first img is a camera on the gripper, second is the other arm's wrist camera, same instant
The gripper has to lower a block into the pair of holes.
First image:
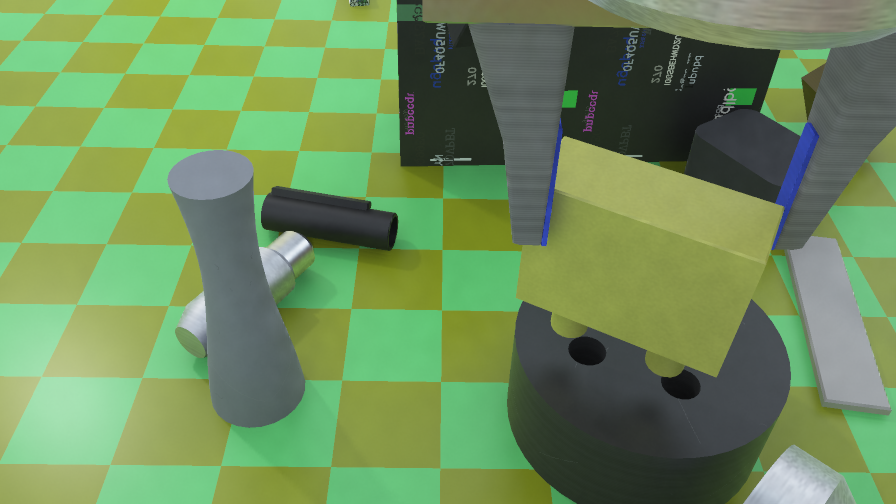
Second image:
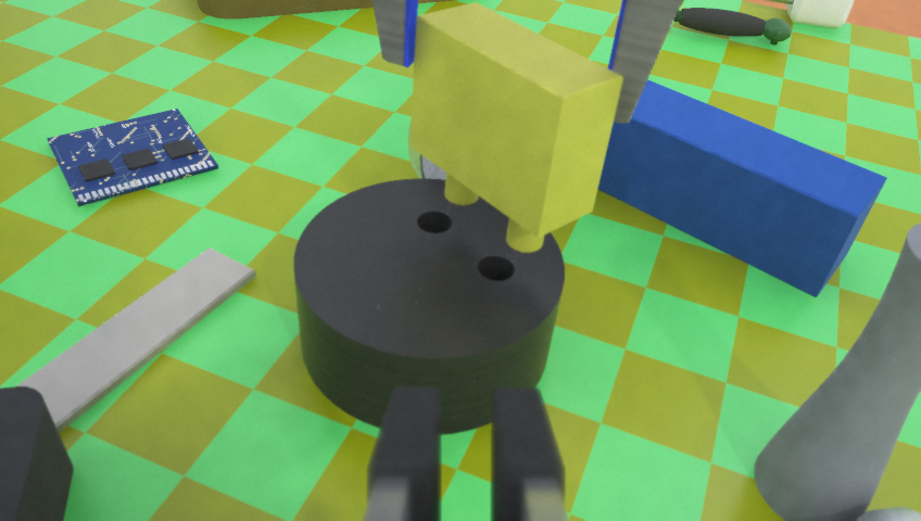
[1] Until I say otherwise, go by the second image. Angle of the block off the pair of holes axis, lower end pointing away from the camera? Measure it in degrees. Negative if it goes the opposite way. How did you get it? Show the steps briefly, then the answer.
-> Lower end at (491, 219)
30 mm back along its center line: (505, 112)
If it were straight, that would be at (504, 115)
The difference has a component of 2.9 px further from the camera
At about 2.24 px/mm, that's 2.9 / 2.24 = 1.3 mm
Its rear end leans asin(1.3 / 30) = 2° that way, so its lower end points nearer to the camera
Answer: -2
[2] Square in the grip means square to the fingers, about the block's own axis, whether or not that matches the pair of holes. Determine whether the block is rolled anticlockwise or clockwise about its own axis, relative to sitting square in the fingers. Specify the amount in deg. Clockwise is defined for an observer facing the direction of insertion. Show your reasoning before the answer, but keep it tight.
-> Across its lower end, its midline runs from (450, 189) to (536, 251)
Square in the fingers, that would run from (433, 201) to (552, 237)
So it's rolled about 28° clockwise
Answer: Clockwise, 28°
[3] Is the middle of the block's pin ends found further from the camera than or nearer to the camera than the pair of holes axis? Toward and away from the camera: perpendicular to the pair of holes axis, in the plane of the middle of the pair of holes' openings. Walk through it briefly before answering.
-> The second image: lower end at (491, 219), pair of holes at (464, 244)
The first image: lower end at (615, 343), pair of holes at (633, 366)
Let g be the gap along the axis, d the offset away from the second image's camera, and s the offset to the right in the second image
s ≈ 6.3 mm
In the second image it looks 7.0 mm out along the axis: 0.77 g + 0.64 d - 0.01 s = 7.0
In the first image it looks 4.0 mm out along the axis: 0.67 g - 0.58 d - 0.46 s = 4.0
Solving: g = 9.7 mm, d = -0.7 mm
Answer: Nearer
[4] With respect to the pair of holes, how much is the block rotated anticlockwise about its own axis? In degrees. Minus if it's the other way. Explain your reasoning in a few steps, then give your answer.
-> Across its lower end, its midline runs from (450, 189) to (536, 251)
Matched to the pair of holes, that would run from (448, 190) to (538, 250)
So it's rolled about 3° clockwise
Answer: -3
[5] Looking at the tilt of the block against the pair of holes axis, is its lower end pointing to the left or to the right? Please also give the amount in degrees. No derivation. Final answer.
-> 0°
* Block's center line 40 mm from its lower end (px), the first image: (650, 218)
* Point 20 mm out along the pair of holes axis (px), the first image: (648, 310)
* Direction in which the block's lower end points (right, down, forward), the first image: [-0.03, 0.72, 0.70]
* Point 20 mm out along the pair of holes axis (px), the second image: (470, 182)
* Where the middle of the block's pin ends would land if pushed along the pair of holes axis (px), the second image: (488, 248)
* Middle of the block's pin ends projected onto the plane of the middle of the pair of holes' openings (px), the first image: (608, 370)
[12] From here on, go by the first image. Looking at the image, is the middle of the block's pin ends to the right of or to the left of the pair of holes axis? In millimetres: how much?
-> Left, 5.4 mm
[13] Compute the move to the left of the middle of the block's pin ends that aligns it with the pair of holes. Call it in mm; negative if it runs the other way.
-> -5.4
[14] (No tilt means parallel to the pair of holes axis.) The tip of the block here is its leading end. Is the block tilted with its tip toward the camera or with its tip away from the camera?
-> It's tilted 2° with its tip away from the camera.
